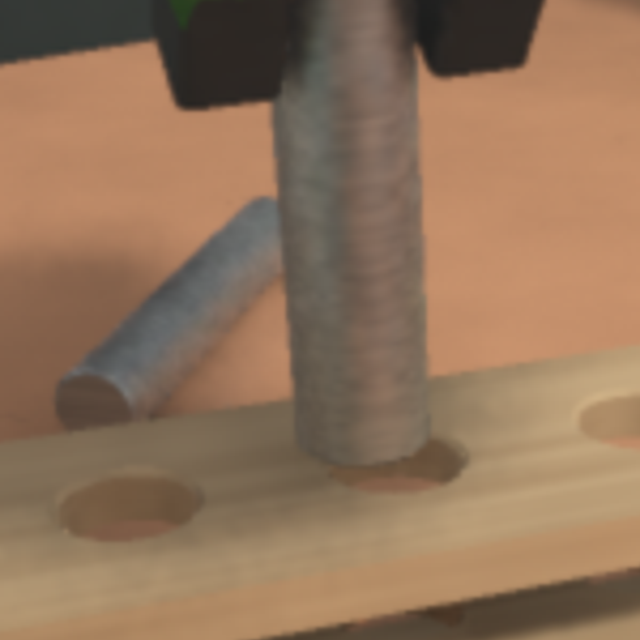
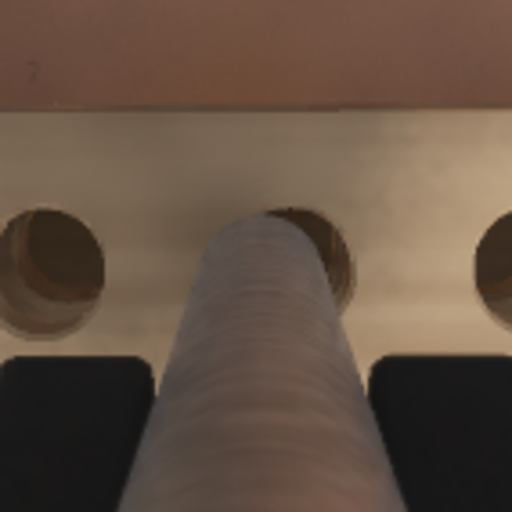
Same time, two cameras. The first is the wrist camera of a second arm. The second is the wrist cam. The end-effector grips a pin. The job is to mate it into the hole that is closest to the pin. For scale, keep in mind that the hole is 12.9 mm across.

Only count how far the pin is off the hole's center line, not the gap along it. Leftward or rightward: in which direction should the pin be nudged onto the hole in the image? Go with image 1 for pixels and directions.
Rightward

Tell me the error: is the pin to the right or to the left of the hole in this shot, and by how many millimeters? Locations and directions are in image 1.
To the left, 3.0 millimeters

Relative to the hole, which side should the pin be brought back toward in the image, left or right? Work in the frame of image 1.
Right

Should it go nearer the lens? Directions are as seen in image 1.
No

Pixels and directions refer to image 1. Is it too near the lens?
Yes
